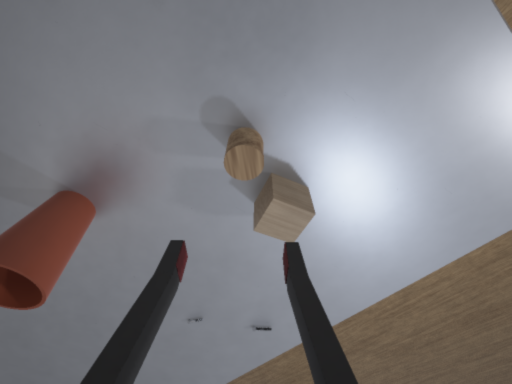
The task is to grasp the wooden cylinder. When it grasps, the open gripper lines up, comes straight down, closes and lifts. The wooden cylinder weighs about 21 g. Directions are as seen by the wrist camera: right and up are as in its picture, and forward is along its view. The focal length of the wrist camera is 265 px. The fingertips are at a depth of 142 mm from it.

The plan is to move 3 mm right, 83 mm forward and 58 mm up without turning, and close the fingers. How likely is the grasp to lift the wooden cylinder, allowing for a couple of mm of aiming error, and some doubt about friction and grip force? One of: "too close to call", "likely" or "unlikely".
too close to call
